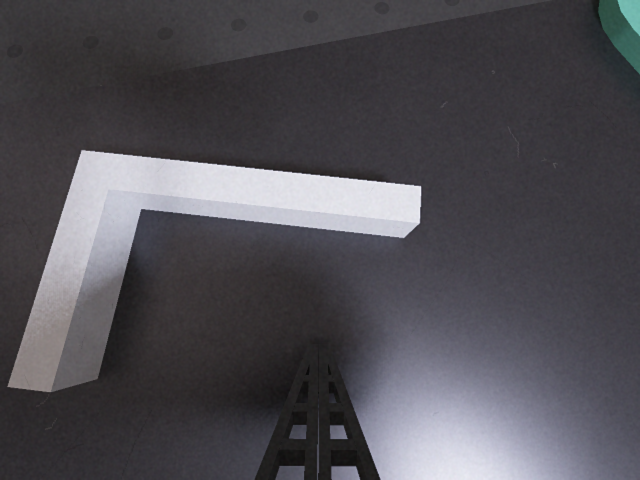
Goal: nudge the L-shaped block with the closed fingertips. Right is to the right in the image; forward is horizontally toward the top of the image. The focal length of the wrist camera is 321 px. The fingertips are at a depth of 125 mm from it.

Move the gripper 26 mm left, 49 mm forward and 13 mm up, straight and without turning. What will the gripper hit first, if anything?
Nothing

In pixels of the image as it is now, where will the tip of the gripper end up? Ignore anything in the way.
[252, 219]

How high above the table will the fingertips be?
21 mm
